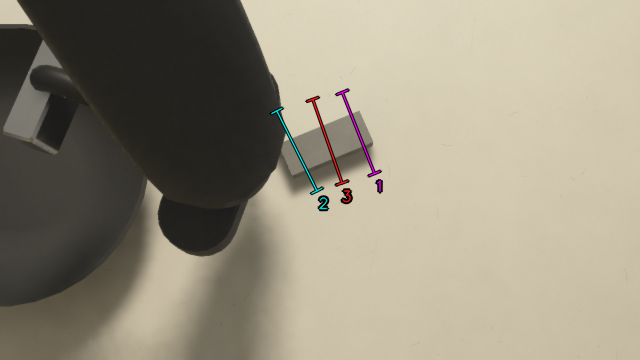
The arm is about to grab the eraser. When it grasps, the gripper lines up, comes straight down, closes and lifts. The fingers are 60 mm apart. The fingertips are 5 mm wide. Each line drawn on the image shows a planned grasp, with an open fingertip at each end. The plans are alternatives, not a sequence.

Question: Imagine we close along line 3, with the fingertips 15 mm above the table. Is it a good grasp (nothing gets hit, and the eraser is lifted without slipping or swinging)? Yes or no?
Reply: No

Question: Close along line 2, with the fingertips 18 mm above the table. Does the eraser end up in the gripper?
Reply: No

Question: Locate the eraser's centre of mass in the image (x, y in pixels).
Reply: (325, 145)
